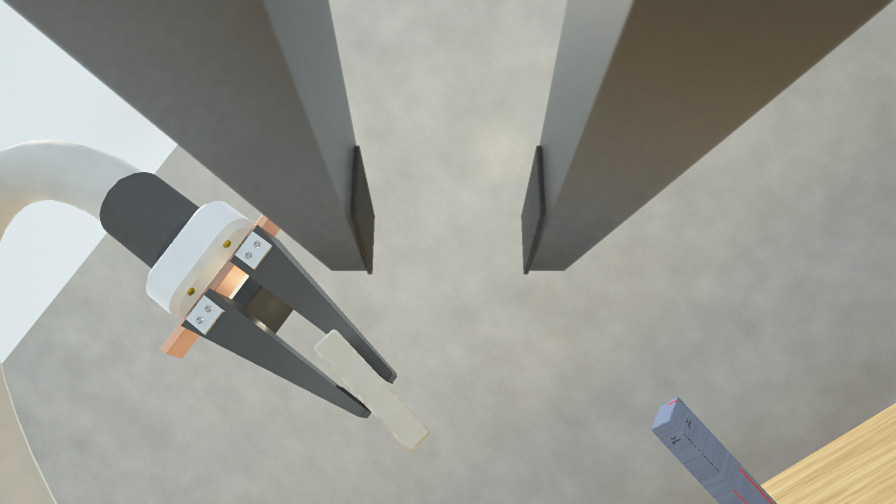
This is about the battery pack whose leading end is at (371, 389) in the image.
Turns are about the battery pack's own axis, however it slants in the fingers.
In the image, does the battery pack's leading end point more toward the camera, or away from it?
toward
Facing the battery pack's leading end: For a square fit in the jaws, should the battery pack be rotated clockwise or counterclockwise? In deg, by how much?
11 degrees counterclockwise
